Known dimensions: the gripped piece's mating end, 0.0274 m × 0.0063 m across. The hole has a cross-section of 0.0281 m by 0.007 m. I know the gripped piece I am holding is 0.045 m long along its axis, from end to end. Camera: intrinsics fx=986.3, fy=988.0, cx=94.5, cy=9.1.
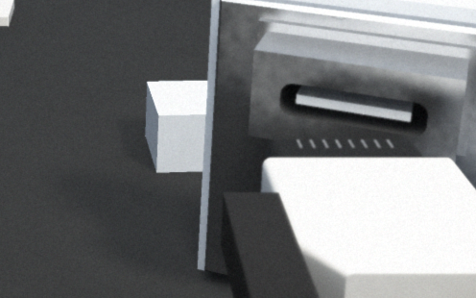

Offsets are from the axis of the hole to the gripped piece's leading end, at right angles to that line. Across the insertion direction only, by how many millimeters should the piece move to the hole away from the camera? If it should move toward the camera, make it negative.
-4 mm

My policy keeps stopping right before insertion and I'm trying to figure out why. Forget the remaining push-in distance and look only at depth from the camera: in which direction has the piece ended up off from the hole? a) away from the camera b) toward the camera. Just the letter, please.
a

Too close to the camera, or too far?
Too far.

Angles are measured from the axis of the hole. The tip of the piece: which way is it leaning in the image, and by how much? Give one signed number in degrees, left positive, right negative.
21°

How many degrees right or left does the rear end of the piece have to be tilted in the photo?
21° left.

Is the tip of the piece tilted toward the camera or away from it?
away

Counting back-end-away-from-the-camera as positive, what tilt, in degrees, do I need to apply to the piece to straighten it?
7 degrees
